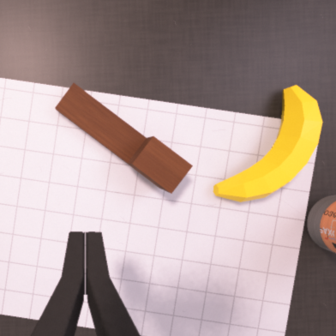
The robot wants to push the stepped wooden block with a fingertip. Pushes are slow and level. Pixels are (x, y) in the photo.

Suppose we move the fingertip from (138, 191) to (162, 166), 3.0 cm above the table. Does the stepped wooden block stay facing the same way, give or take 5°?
No
